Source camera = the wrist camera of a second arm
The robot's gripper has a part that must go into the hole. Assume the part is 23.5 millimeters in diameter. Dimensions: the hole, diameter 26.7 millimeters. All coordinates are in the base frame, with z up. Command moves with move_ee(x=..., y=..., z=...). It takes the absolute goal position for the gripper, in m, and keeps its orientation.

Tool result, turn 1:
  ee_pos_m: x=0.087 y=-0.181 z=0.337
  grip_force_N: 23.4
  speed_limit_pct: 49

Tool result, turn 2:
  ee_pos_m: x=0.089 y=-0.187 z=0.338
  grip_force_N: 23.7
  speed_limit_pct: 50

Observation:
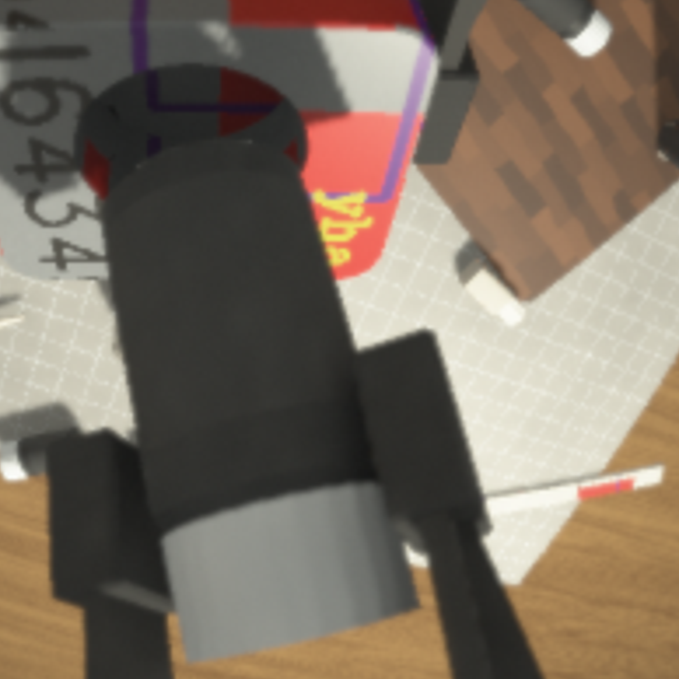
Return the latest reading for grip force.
23.7 N

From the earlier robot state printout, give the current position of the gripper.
x=0.089 y=-0.187 z=0.338
